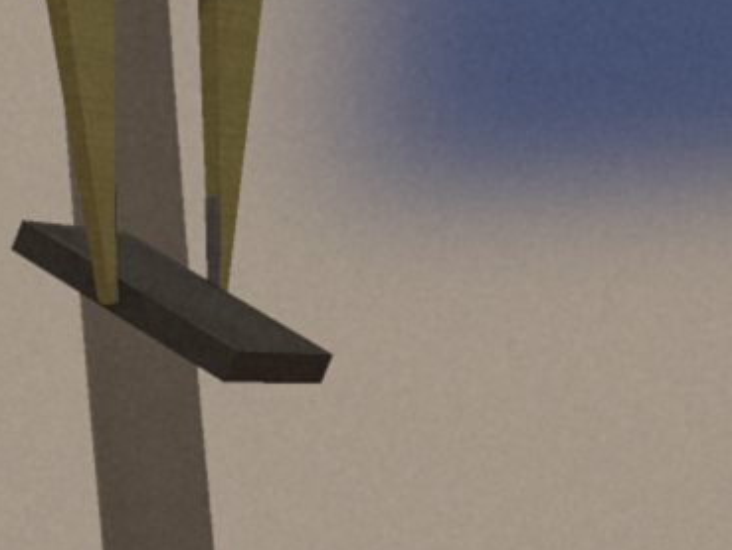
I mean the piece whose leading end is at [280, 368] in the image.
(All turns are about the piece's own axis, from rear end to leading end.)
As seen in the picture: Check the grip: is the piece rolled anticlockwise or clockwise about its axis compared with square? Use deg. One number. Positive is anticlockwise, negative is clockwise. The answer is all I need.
0

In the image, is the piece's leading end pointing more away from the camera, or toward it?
Toward
